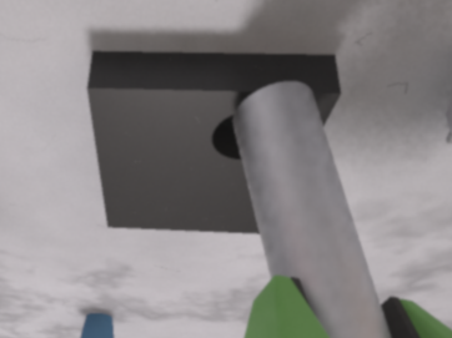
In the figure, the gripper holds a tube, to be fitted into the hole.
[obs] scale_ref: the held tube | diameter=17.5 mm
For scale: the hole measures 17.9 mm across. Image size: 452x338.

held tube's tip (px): (272, 111)
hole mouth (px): (247, 136)
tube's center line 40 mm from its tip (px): (317, 275)
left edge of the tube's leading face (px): (233, 123)
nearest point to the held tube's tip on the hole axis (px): (248, 142)
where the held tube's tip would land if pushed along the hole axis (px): (271, 104)
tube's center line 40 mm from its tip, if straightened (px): (283, 271)
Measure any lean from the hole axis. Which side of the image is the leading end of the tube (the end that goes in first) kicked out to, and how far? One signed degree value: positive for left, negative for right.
9.3°
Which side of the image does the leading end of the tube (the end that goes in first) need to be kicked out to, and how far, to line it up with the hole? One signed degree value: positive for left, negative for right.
-9.3°
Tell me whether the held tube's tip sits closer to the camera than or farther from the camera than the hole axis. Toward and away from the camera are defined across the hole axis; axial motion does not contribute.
closer
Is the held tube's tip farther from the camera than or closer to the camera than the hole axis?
closer
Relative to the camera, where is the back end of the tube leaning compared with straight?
Away from the camera
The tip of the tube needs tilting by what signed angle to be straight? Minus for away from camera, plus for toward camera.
-6.8°
